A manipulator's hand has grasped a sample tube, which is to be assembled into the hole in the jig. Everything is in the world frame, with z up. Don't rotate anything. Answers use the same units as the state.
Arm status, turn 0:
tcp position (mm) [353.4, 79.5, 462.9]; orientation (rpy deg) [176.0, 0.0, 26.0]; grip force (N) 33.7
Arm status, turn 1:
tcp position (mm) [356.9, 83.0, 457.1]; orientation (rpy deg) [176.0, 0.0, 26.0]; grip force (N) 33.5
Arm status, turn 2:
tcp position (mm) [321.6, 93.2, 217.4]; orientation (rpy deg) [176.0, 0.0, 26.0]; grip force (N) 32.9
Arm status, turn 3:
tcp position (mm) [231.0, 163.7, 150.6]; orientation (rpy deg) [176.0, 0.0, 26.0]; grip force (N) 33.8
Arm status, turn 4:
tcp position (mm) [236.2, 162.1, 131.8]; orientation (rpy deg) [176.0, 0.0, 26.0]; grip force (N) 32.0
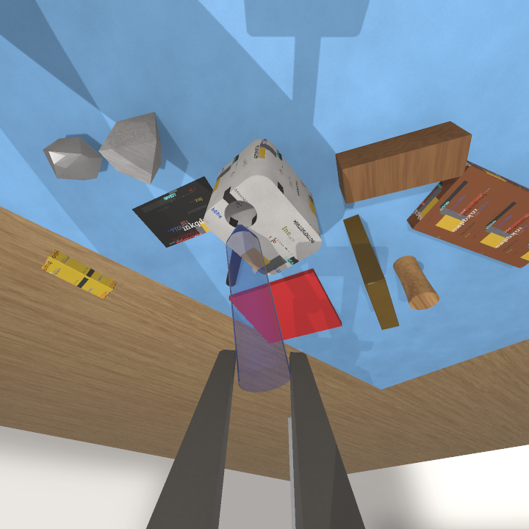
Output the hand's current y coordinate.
162.1

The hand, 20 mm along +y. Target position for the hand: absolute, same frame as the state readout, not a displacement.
[236.2, 182.1, 131.8]
